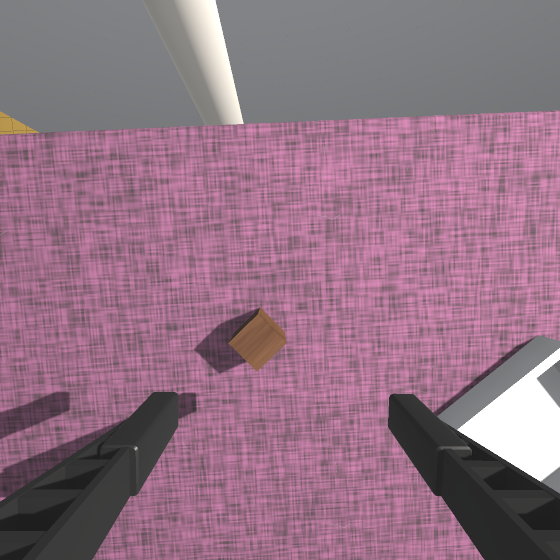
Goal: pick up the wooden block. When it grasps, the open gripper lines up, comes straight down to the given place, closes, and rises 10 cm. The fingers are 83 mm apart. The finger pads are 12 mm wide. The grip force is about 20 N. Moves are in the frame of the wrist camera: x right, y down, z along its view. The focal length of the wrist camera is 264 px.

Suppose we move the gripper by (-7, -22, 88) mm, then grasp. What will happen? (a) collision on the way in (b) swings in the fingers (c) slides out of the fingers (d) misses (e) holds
c

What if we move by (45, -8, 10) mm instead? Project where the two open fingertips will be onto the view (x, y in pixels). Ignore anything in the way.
(290, 381) and (481, 382)

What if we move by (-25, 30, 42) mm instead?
(163, 427) and (313, 428)

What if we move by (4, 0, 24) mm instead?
(206, 385) and (376, 386)

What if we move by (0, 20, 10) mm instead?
(188, 443) and (378, 444)

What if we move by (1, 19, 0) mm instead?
(182, 458) and (391, 458)

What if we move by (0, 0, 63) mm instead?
(217, 360) and (347, 362)
